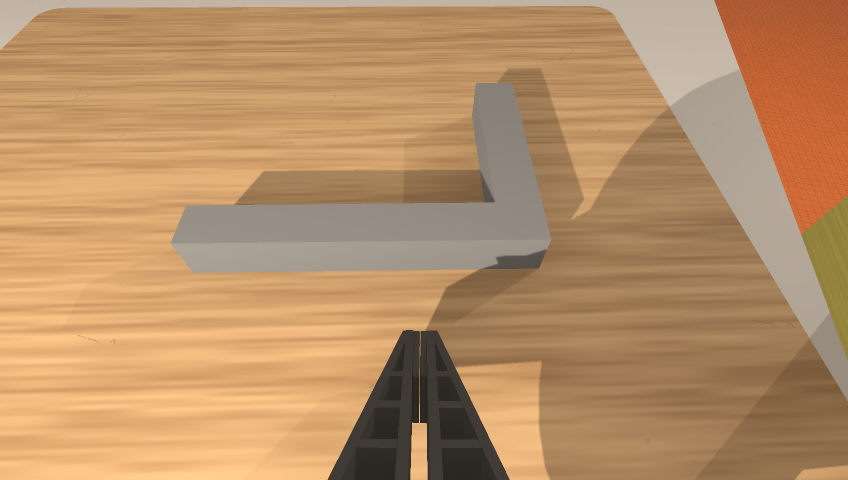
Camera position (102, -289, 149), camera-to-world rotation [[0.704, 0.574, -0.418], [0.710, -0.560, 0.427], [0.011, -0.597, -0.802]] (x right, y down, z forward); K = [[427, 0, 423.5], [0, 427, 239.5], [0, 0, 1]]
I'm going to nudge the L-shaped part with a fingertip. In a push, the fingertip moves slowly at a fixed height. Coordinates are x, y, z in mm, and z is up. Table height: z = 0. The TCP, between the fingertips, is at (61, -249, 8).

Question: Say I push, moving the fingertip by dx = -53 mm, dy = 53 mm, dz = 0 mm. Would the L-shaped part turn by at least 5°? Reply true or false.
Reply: false

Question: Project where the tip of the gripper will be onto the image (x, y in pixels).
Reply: (421, 191)

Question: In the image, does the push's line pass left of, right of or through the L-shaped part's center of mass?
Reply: Through it
